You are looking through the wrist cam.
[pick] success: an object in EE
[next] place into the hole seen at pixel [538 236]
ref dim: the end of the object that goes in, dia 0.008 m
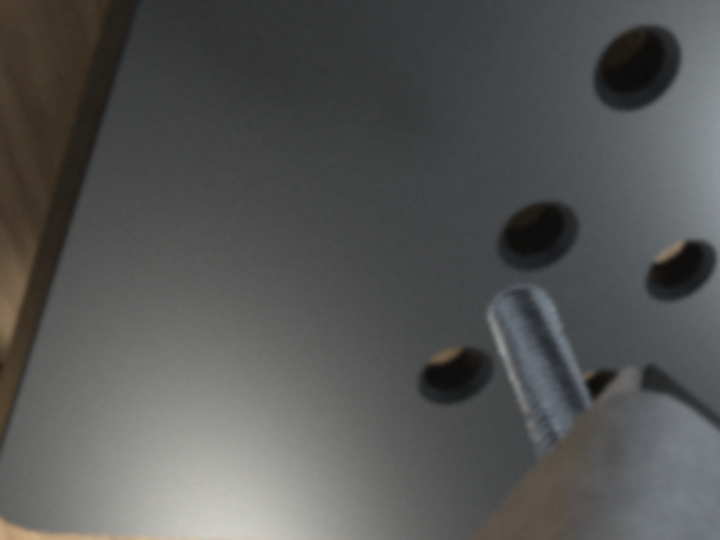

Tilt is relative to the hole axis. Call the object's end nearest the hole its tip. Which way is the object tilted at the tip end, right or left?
Right
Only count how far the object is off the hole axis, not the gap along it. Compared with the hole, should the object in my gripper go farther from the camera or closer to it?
It should go farther from the camera.
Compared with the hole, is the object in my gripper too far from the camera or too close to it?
It's too close to the camera.
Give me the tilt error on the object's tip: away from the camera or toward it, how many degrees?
Away from the camera, 7.4°
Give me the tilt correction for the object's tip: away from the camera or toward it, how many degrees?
Toward the camera, 7.4°
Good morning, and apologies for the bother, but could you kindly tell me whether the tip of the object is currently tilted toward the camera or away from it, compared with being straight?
Away
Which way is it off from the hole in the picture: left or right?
Left
